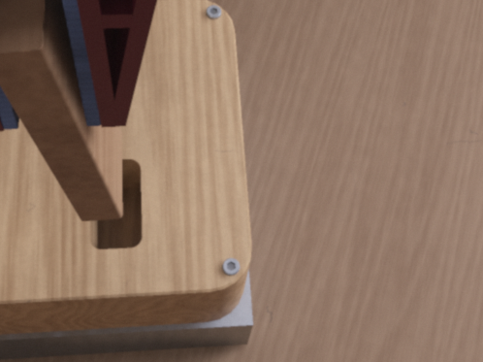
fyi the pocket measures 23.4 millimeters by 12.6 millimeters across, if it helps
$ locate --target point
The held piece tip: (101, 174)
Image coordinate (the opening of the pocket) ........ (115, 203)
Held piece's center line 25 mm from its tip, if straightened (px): (88, 116)
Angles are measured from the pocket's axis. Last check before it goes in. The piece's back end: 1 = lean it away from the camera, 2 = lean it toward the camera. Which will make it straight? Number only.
2
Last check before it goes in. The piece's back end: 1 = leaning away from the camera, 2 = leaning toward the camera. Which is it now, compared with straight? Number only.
1
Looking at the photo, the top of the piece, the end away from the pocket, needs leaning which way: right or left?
right
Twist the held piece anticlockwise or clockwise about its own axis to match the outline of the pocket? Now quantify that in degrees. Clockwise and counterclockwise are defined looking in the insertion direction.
0°
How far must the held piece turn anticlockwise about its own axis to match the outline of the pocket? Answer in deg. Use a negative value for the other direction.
0
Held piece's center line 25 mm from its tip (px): (73, 115)
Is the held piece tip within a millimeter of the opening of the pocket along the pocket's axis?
No
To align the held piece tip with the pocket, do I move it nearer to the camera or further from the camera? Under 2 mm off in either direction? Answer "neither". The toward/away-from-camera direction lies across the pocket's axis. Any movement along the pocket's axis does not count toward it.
Further
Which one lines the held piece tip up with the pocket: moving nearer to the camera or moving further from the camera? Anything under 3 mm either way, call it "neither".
Further
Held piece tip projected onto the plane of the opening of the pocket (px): (118, 244)
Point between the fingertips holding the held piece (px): (54, 92)
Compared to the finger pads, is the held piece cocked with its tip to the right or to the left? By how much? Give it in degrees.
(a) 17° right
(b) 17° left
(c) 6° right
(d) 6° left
c
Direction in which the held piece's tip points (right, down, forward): [0.03, 0.44, 0.90]
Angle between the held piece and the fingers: 8°
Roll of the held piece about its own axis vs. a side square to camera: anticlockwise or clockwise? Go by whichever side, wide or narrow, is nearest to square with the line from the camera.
Clockwise
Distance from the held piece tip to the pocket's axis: 11 mm
